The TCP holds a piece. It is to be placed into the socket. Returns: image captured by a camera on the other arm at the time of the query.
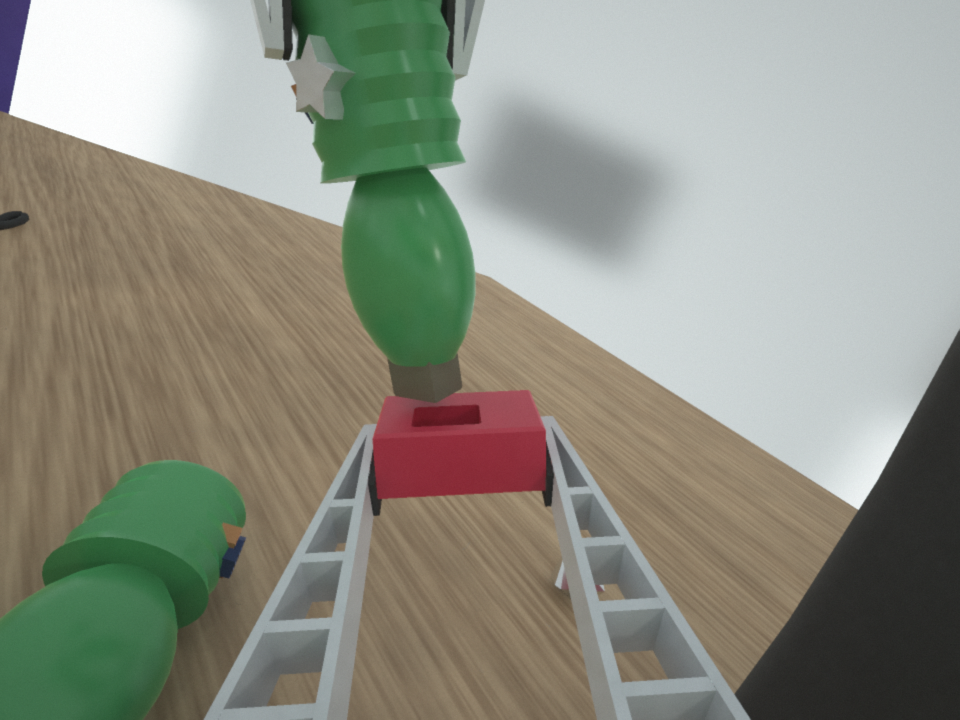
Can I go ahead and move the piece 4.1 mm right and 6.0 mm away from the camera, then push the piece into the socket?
No. That move goes the wrong way. Swing the piece's back end 6 degrees right, pivoting on its leading end. Twist it 40 degrees counterclockwise, as seen from its back end. Move the piece 4.1 mm right and 6.0 mm toward the camera. Then slide it straight in.
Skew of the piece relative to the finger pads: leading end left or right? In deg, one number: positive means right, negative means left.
+10
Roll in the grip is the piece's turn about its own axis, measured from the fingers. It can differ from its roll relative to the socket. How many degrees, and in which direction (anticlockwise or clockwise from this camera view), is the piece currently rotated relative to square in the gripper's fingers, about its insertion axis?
31°, anticlockwise
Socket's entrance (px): (446, 415)
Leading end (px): (428, 392)
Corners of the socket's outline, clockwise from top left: (414, 407), (478, 404), (481, 423), (411, 427)
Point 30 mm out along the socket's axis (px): (440, 291)
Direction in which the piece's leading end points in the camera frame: [0.13, 0.95, 0.29]
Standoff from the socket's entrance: 3.9 mm
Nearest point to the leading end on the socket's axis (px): (445, 400)
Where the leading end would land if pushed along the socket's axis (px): (429, 407)
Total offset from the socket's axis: 7.2 mm
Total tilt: 6 degrees
